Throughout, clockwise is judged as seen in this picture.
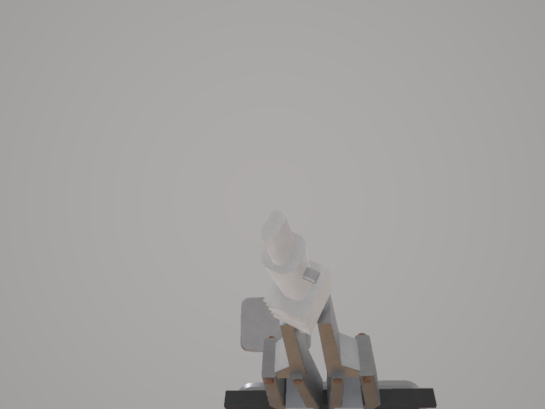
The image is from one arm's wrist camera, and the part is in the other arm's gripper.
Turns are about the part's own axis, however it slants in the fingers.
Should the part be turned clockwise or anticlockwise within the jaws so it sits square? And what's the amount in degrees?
28° anticlockwise
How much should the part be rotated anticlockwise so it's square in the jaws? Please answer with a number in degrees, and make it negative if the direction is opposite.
28
